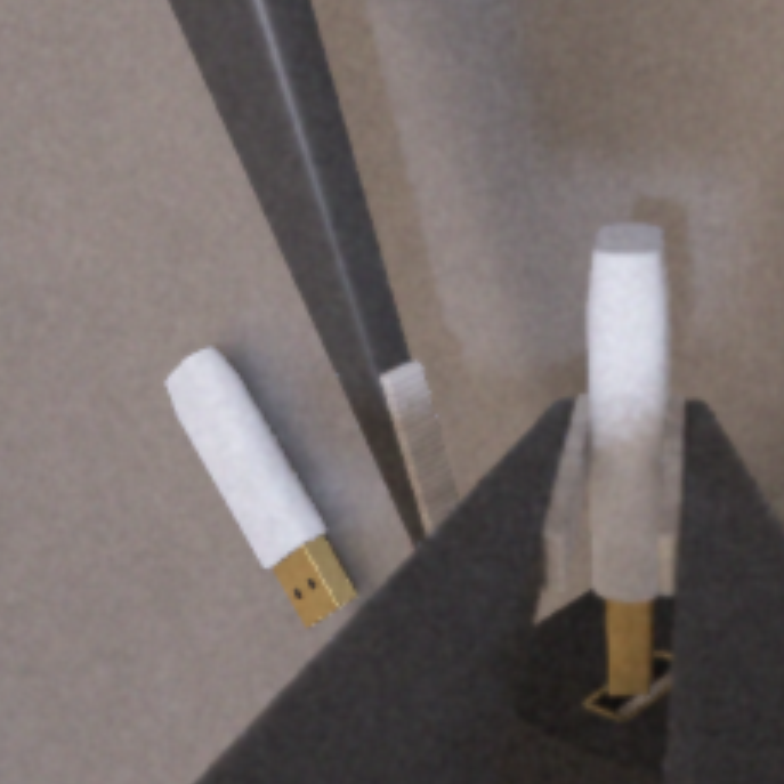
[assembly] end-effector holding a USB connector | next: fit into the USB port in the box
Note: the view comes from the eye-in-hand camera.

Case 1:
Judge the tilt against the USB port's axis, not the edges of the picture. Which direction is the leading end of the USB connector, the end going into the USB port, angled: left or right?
left

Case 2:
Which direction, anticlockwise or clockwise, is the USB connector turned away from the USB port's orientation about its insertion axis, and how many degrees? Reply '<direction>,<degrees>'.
anticlockwise,35.4

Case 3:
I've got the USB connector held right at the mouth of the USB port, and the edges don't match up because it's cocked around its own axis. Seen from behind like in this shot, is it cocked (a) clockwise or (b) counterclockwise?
b

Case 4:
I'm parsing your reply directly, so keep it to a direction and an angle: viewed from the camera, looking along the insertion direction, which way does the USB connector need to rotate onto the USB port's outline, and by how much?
clockwise 35.4°

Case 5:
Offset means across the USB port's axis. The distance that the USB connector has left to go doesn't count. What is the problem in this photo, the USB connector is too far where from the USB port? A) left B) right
A

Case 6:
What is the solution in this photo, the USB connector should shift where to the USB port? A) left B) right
B

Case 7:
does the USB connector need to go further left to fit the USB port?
no
